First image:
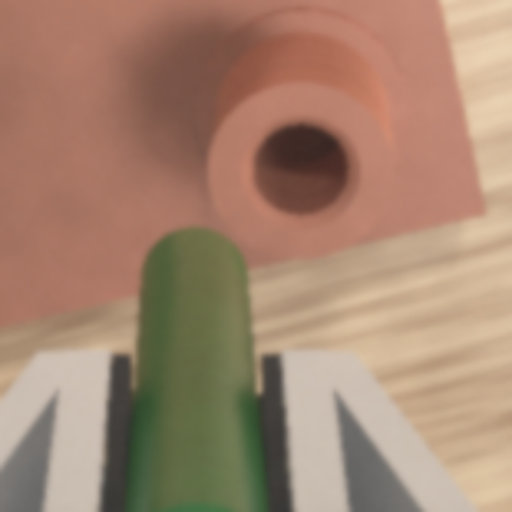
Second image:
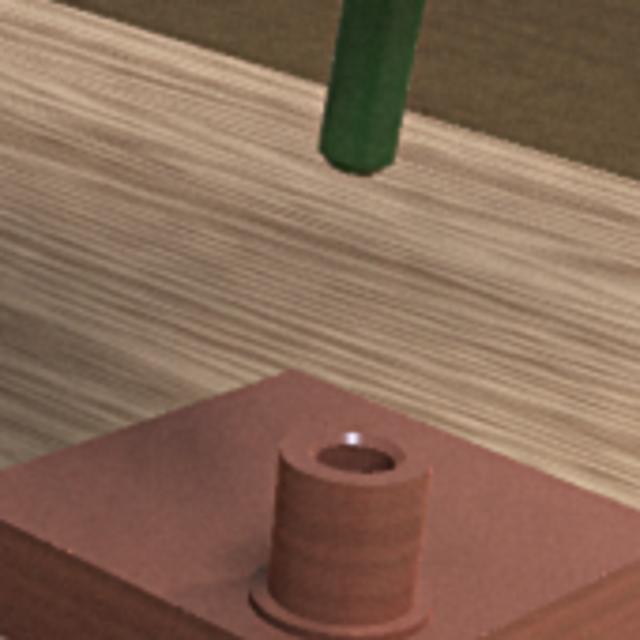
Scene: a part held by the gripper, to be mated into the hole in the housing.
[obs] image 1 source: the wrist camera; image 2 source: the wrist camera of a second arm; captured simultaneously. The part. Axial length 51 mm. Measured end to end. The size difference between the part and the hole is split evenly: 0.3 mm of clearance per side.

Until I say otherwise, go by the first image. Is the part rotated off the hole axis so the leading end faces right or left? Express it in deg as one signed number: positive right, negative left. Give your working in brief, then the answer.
Leading end at (194, 272)
30 mm back along its center line: (195, 429)
If it were straight, that would be at (167, 452)
The difference has a component of 26.7 px right
At about 16.0 px/mm, that's 26.7 / 16.0 = 1.7 mm
Its back end leans asin(1.7 / 30) = 3° that way, so its leading end points left
So: -3
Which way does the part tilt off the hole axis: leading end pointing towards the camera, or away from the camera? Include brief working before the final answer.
Leading end at (194, 272)
30 mm back along its center line: (195, 429)
If it were straight, that would be at (167, 452)
The difference has a component of 25.0 px towards the camera
At about 14.25 px/mm, that's 25.0 / 14.25 = 1.8 mm
Its back end leans asin(1.8 / 30) = 3° that way, so its leading end points away from the camera
So: away
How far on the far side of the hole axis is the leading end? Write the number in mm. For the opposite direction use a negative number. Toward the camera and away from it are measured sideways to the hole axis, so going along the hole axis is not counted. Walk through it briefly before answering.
The first image: leading end at (194, 272), hole at (300, 173)
The second image: leading end at (353, 167), hole at (356, 452)
Let g be the gap along the axis, d the offset away from the first image's camera, and s the offset to the right in the first image
s ≈ -7.9 mm
In the first image it looks 7.7 mm out along the axis: 0.33 g + 0.94 d + 0.06 s = 7.7
In the second image it looks 28.5 mm out along the axis: 0.92 g - 0.21 d - 0.33 s = 28.5
Solving: g = 27.9 mm, d = -1.1 mm
So: -1.1
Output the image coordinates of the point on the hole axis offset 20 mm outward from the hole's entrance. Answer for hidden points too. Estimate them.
(298, 256)
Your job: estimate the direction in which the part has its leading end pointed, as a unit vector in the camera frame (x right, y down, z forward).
[0.00, -0.40, 0.92]
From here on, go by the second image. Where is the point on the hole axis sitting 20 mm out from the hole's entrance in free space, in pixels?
(376, 269)
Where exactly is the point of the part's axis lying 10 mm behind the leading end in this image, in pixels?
(371, 68)
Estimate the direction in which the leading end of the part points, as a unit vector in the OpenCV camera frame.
[-0.16, 0.80, 0.58]
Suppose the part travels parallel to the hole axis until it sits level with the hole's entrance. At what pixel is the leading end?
(328, 423)
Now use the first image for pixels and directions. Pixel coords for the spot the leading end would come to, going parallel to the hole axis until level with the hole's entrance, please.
(212, 153)
